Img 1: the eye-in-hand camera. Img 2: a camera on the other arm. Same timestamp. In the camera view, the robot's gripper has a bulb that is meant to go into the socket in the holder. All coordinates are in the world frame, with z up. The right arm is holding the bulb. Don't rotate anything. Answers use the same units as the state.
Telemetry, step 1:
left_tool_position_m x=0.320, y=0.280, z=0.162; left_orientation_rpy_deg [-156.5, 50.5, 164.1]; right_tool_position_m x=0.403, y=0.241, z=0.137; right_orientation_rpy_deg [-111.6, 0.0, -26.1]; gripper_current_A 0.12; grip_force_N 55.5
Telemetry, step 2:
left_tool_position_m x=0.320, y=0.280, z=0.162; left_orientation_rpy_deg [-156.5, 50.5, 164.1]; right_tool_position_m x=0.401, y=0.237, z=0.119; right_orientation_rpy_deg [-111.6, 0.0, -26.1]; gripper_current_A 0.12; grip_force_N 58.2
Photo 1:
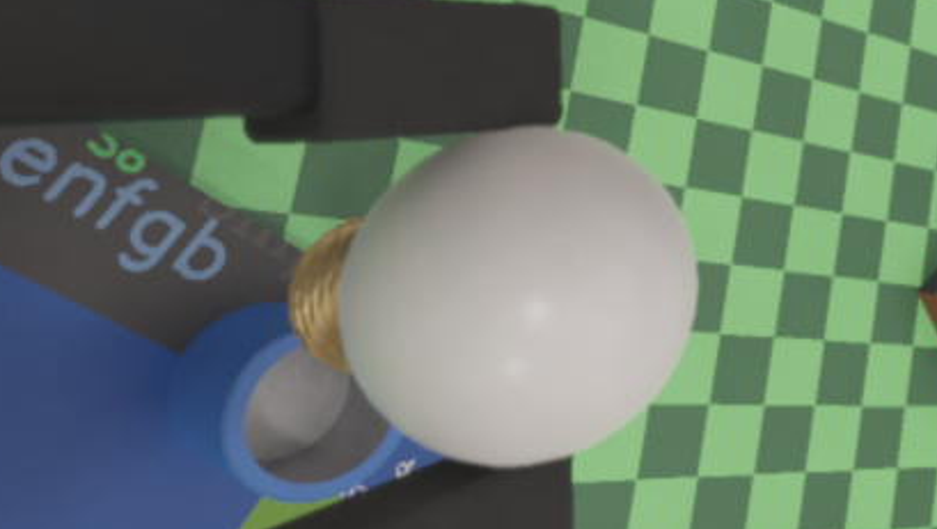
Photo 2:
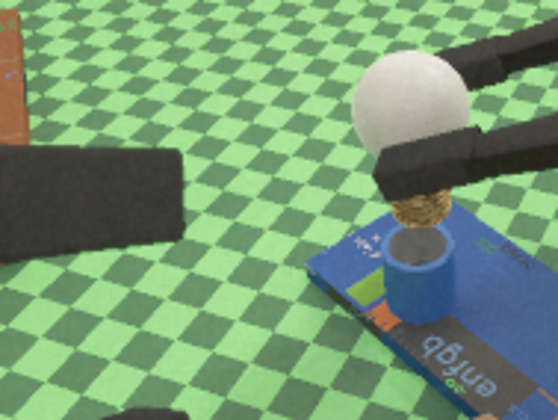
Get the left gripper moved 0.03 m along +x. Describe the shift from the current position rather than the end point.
x=0.030, y=0.000, z=0.000
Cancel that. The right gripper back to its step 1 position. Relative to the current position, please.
x=0.002, y=0.004, z=0.018
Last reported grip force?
58.2 N
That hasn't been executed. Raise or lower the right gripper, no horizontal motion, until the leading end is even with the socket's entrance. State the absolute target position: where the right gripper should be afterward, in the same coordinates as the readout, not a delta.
x=0.401, y=0.237, z=0.092
